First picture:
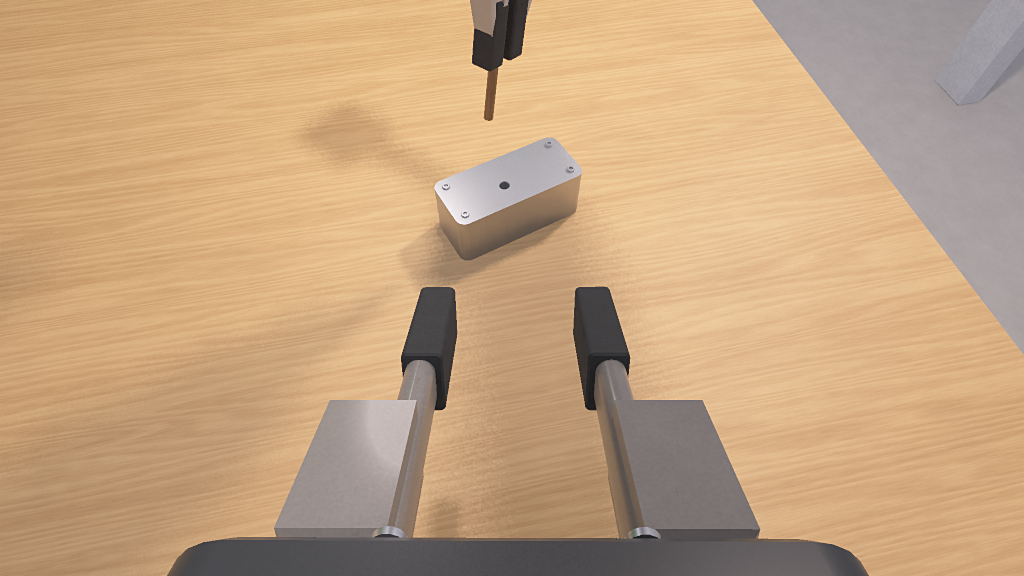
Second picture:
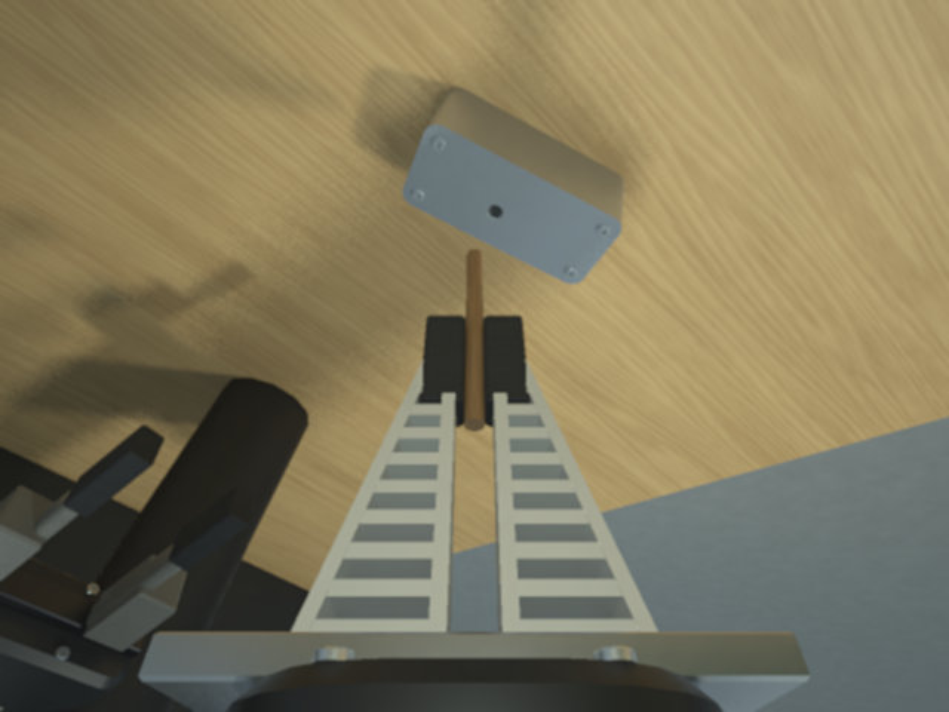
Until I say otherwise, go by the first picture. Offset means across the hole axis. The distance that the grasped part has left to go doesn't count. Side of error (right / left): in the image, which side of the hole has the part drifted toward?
Left
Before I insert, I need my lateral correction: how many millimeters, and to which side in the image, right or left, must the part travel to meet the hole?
6.8 mm, right
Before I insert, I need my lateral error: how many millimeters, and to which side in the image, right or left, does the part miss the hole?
6.8 mm, left
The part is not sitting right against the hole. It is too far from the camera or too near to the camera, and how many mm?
Too far from the camera, by 6.4 mm.
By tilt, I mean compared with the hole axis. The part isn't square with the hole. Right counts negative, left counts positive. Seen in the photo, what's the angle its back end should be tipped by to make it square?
6.6°
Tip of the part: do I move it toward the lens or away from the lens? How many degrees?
Away from the lens, 10.0°
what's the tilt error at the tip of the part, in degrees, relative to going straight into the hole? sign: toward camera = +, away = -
+10.0°
